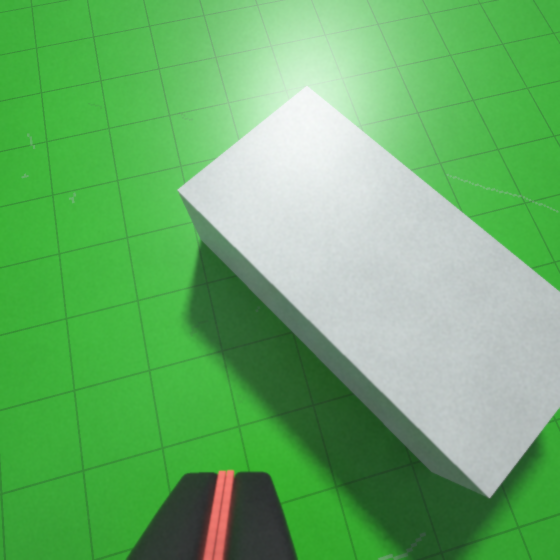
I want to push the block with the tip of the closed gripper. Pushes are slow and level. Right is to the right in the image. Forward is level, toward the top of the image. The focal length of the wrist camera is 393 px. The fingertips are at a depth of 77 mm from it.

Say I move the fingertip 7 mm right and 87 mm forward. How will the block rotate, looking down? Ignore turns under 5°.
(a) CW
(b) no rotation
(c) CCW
a

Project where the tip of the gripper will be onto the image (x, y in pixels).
[266, 113]

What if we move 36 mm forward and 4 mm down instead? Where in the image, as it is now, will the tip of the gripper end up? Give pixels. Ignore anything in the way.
[235, 307]

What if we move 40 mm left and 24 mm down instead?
[81, 460]

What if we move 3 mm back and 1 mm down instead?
[227, 499]
